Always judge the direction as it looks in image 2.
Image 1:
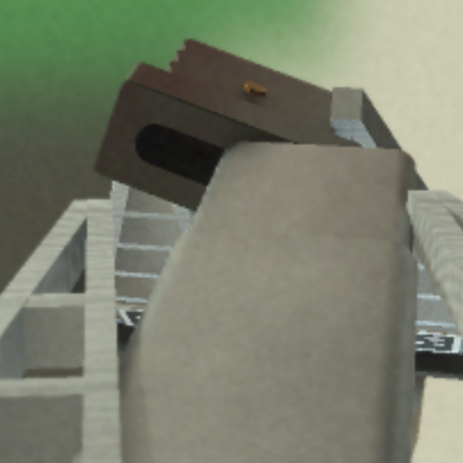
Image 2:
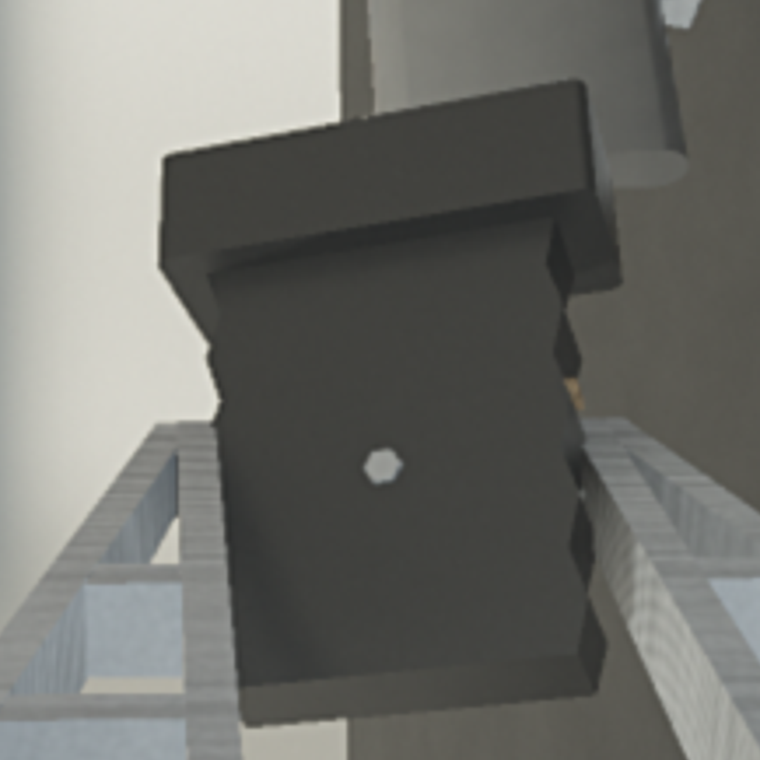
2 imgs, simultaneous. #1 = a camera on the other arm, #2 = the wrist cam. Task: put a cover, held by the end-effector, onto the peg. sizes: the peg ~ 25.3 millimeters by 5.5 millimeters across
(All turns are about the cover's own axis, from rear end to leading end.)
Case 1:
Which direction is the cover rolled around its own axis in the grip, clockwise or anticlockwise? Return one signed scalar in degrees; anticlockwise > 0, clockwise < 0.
19
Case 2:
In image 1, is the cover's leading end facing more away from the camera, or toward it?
Toward
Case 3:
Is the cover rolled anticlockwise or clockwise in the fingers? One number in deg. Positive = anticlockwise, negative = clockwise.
19
